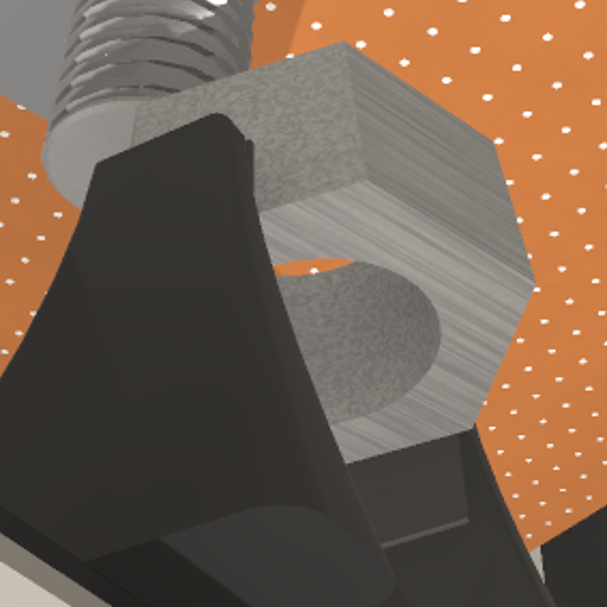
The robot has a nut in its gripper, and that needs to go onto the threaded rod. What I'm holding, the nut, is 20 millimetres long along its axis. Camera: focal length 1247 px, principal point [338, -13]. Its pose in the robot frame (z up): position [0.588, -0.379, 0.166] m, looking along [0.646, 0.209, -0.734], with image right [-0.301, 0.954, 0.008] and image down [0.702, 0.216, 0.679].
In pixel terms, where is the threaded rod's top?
[142, 171]
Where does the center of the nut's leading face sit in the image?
[299, 198]
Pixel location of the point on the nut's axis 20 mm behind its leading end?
[314, 344]
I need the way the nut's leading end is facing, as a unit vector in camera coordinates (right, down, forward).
[-0.10, -0.57, 0.82]
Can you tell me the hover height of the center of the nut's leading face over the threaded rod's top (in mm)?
6.8 mm
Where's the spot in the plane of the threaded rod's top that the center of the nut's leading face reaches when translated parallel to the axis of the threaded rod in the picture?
[300, 150]
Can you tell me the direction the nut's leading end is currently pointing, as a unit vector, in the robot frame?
[0.16, -0.05, -0.99]
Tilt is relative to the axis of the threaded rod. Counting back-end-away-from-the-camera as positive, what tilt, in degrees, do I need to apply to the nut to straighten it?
8 degrees
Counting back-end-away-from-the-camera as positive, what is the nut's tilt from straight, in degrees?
-8 degrees
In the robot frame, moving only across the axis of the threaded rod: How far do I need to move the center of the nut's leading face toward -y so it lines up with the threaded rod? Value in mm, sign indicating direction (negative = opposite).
+16.4
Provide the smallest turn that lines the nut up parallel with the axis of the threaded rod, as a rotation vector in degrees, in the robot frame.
[3, 9, 0]
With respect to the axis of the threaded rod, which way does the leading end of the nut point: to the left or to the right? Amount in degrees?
left, 4°
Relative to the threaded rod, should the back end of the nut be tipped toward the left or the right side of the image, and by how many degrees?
Toward the left side, 4 degrees
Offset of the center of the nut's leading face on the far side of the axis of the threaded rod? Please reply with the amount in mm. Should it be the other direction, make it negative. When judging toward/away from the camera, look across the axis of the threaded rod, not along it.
-5.6
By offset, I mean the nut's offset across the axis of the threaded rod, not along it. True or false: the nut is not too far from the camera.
True
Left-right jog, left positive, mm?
17.8 mm
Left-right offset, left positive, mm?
-17.8 mm
